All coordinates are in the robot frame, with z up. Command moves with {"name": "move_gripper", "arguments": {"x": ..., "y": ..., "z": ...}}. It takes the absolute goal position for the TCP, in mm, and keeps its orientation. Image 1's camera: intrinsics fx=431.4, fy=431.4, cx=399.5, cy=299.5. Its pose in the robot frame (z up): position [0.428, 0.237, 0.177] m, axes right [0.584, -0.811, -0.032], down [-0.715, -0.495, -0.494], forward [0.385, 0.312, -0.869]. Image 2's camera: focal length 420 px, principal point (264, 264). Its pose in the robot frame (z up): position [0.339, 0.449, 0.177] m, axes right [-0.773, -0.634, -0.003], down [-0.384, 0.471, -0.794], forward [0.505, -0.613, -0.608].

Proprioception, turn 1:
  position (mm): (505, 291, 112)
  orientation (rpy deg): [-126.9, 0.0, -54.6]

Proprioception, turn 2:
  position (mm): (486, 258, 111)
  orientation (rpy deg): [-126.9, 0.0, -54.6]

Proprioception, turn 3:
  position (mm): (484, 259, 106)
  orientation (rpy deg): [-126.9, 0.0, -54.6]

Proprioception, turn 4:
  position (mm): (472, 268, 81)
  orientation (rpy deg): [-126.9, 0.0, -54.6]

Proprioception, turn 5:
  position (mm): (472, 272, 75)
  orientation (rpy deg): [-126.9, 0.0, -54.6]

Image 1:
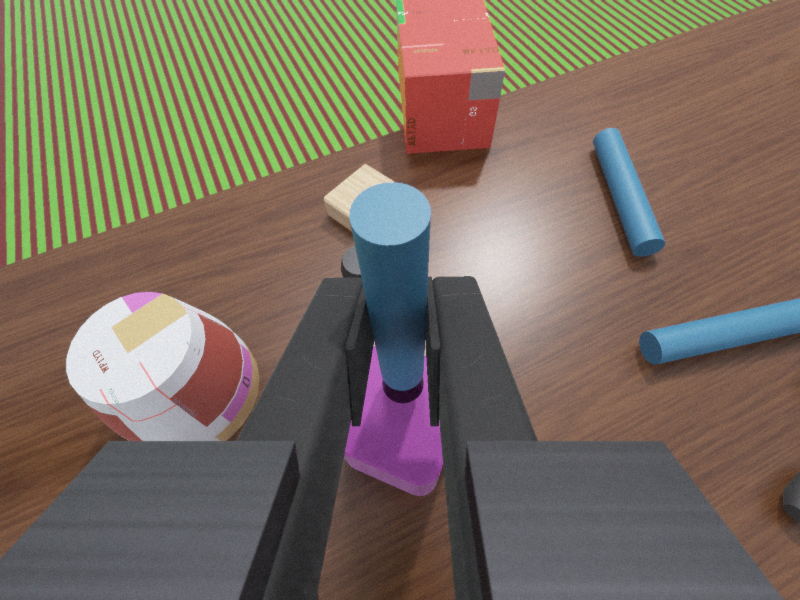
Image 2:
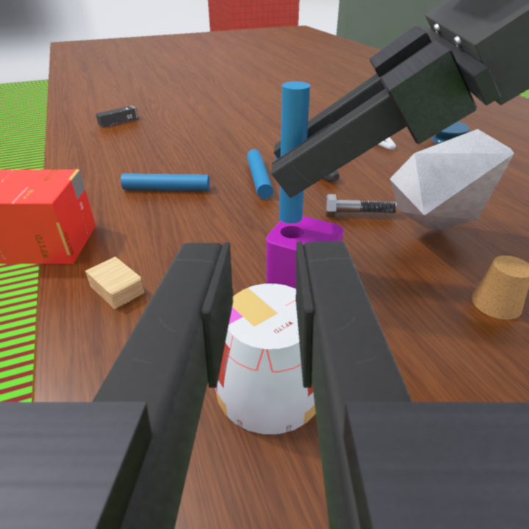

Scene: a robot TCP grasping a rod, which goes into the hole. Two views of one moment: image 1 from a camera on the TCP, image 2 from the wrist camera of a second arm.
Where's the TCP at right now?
(472, 272, 75)
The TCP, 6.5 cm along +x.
{"name": "move_gripper", "arguments": {"x": 537, "y": 272, "z": 75}}
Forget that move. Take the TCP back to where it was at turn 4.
{"name": "move_gripper", "arguments": {"x": 472, "y": 268, "z": 81}}
